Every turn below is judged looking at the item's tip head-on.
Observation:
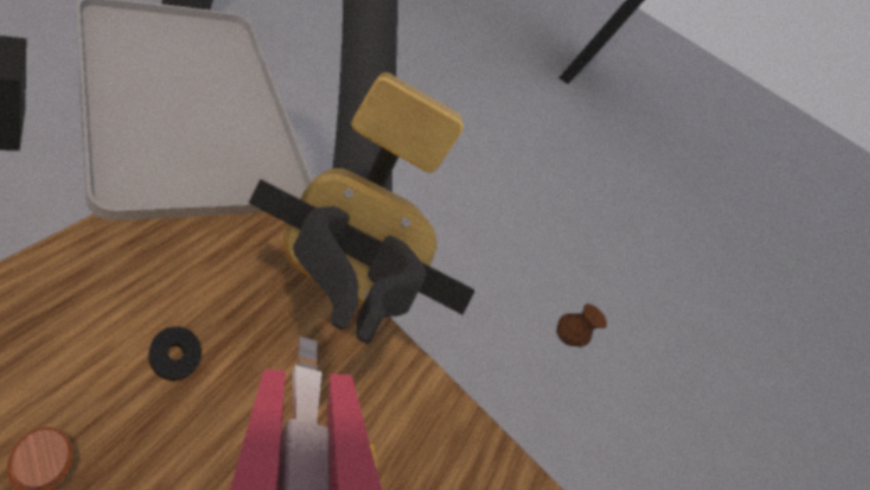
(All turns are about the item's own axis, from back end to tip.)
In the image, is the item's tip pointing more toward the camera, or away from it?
away
